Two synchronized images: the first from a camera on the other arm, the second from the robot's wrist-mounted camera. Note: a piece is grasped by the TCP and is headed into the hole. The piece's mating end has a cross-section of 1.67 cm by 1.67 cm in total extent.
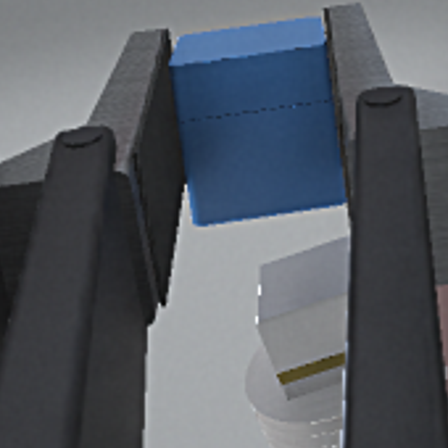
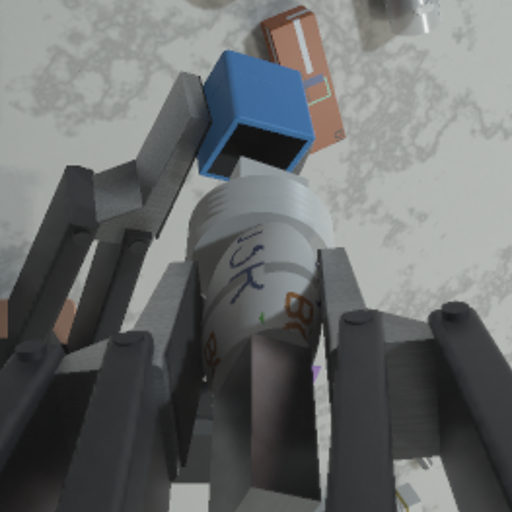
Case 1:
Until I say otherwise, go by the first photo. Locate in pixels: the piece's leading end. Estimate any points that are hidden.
[306, 276]
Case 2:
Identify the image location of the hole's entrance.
[270, 191]
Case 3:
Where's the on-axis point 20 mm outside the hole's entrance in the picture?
[288, 314]
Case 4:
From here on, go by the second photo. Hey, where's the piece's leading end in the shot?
[260, 192]
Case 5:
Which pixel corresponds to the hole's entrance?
[256, 156]
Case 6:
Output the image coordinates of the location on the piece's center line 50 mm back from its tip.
[261, 353]
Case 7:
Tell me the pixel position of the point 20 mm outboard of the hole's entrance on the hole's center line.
[267, 219]
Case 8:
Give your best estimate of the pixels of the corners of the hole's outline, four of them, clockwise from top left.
[238, 122], [307, 140], [273, 187], [206, 172]
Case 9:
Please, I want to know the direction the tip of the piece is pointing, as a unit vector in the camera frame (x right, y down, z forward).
[-0.07, -0.59, 0.80]
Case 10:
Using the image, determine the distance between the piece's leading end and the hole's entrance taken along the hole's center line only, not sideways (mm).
16 mm
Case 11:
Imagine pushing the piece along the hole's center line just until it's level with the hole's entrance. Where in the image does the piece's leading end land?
[252, 142]
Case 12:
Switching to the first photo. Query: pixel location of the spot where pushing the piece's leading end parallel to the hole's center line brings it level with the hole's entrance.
[292, 179]
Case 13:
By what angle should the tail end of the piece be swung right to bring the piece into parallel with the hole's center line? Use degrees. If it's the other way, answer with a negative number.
-13
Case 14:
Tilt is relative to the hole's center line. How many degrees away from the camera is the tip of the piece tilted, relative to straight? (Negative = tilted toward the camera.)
-9°
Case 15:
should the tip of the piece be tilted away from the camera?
yes
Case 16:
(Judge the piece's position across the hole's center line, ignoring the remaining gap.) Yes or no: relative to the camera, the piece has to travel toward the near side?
Yes
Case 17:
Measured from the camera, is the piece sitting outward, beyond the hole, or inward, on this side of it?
Outward
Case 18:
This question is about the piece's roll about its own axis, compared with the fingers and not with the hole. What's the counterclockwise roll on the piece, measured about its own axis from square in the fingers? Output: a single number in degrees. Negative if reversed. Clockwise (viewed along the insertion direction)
-28
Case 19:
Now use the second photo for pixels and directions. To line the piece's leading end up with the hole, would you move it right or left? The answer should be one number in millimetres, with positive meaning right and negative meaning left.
+1
